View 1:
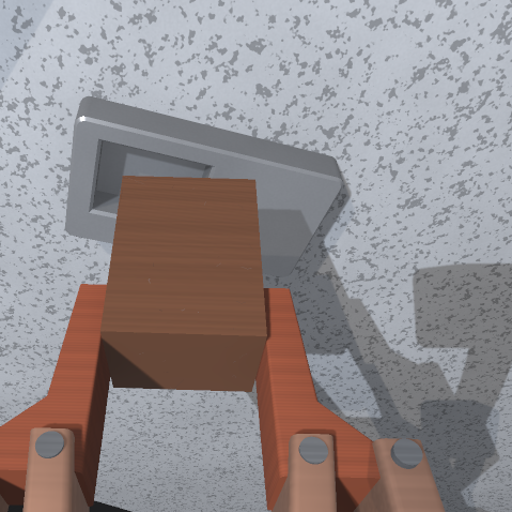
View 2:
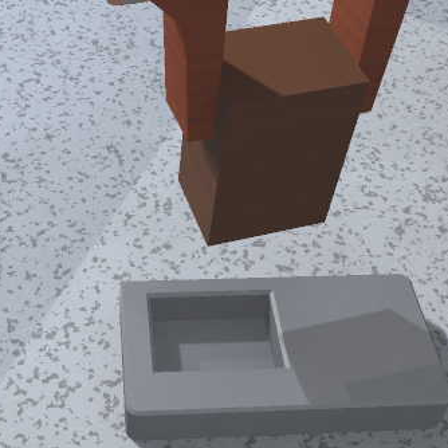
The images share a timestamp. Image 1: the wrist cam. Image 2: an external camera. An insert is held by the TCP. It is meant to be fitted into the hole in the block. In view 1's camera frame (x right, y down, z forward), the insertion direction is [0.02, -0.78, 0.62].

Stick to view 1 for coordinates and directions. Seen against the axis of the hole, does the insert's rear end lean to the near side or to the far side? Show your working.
If it were straight, the insert would be seen about 39° from end-on
It's seen about 44° from end-on
Its rear end leans 44 - 39 = 5° to the far side, so its leading end points to the near side
Answer: far side
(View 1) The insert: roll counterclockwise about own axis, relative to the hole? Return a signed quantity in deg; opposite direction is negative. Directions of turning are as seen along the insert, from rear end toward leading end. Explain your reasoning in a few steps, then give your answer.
Across its leading end, its midline runs from (126, 212) to (249, 215)
Matched to the hole, that would run from (127, 201) to (246, 226)
So it's rolled about 13° counterclockwise
Answer: 13
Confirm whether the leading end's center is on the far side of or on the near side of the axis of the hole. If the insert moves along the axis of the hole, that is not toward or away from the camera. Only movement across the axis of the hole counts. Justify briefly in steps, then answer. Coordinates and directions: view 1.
View 1: leading end at (188, 214), hole at (149, 190)
View 2: leading end at (250, 200), hole at (215, 329)
Let g be the gap along the axis, d the offset away from view 1's camera, and s the offset to the right in view 1
s ≈ 11.4 mm
In view 1 it looks 4.6 mm out along the axis: 0.59 g + 0.8 d - 0.05 s = 4.6
In view 2 it looks 34.2 mm out along the axis: 0.64 g - 0.71 d + 0.29 s = 34.2
Solving: g = 30.5 mm, d = -16.0 mm
Answer: near side
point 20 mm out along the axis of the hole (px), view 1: (145, 232)
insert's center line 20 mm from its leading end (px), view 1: (186, 273)
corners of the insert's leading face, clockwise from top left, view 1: (122, 175), (255, 179), (244, 247), (130, 243)
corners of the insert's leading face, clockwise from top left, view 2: (178, 180), (289, 159), (324, 222), (207, 246)
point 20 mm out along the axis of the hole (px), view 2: (222, 279)
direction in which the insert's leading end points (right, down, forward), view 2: [-0.05, 0.60, 0.80]
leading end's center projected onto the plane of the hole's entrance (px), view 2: (237, 280)
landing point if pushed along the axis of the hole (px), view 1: (189, 148)
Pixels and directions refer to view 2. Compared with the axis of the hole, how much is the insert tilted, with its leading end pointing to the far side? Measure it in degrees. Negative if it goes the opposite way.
5
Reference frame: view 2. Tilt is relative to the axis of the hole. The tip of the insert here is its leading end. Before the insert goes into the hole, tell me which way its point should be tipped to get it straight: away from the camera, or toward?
Toward
